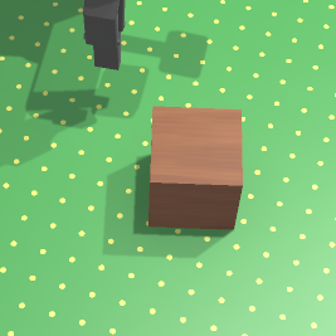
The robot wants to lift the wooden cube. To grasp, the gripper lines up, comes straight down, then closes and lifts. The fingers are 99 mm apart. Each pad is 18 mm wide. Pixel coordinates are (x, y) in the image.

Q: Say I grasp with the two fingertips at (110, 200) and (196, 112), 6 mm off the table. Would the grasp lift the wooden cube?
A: No.
